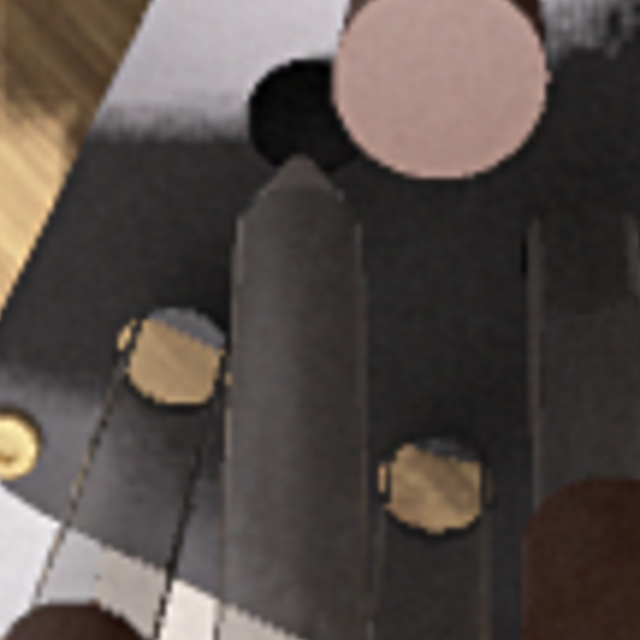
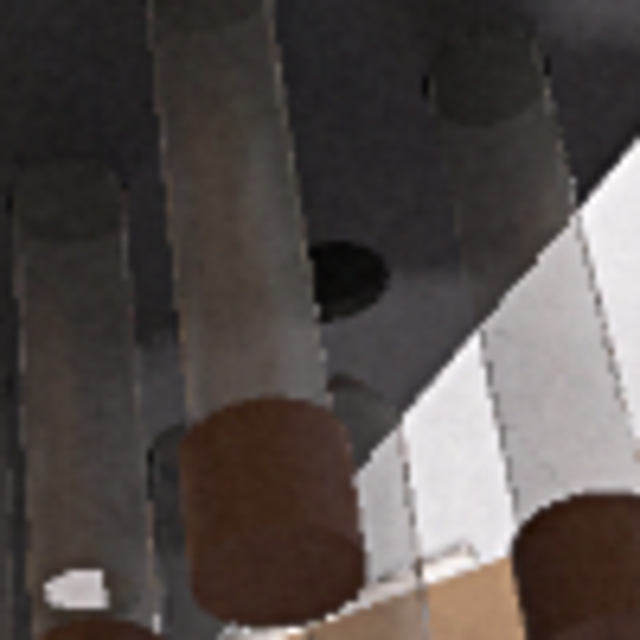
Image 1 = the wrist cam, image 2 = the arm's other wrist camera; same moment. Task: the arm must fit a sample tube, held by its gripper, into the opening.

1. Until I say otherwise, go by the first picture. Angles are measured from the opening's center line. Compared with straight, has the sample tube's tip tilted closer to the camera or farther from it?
Closer to the camera.
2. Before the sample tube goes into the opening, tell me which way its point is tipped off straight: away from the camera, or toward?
Toward
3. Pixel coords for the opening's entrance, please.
(307, 118)
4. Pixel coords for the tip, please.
(300, 168)
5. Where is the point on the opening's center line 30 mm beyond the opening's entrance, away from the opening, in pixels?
(272, 266)
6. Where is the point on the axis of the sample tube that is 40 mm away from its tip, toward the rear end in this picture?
(292, 559)
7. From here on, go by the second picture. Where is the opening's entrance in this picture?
(331, 282)
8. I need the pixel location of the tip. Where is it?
(342, 381)
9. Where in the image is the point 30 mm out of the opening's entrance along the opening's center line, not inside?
(373, 555)
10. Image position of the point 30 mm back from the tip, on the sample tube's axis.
(364, 600)
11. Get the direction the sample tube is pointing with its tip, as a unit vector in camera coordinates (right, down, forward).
[0.00, -0.62, 0.79]
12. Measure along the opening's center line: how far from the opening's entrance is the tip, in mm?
11 mm
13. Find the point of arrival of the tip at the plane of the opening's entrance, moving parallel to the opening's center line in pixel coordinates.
(327, 283)
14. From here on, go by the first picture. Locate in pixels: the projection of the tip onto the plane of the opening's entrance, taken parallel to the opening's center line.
(312, 117)
